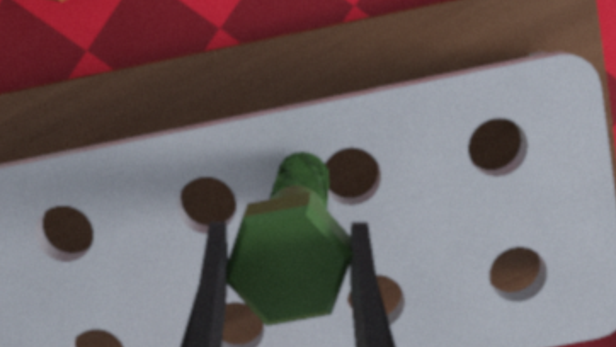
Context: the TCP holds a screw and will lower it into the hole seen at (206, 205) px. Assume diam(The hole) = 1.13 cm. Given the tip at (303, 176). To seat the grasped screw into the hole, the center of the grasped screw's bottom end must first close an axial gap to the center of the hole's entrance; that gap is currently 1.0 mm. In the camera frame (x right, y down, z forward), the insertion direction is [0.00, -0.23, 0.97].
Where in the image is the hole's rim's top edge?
(206, 176)
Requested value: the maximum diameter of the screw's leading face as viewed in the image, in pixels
51 px
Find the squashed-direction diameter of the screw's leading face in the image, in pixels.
49 px
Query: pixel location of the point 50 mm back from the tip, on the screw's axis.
(289, 254)
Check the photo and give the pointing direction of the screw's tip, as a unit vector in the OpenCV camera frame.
[0.05, -0.23, 0.97]
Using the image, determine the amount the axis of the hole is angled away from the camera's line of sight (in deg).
15 degrees
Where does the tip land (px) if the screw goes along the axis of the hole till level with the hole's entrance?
(303, 175)
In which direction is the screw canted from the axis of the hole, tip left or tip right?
Right
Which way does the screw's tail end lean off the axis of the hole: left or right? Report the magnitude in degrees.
Left, 3 degrees
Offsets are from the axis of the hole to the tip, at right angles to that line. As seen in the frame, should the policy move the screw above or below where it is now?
Below
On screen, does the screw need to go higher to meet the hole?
No
